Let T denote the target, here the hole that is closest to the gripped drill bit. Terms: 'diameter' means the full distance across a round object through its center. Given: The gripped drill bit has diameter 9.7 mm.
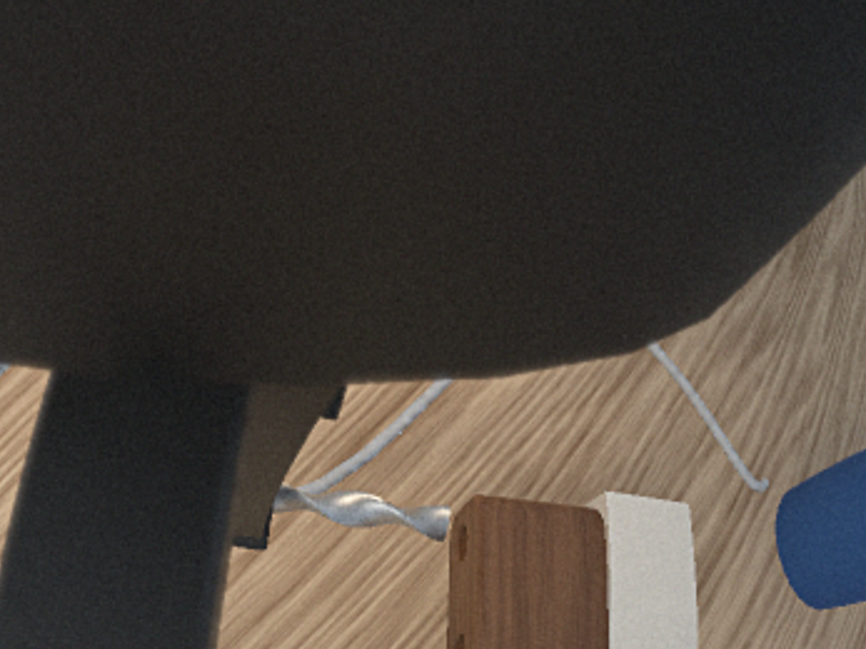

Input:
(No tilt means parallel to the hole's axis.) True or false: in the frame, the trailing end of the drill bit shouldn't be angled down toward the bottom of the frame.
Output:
False
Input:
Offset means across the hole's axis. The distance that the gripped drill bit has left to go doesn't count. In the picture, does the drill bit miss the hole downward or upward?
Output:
It misses upward in the picture.
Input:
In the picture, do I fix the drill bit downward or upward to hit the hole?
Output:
Fix it downward in the picture.
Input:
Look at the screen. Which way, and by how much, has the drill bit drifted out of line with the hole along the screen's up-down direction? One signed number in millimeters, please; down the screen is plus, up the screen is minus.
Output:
-4.7 mm
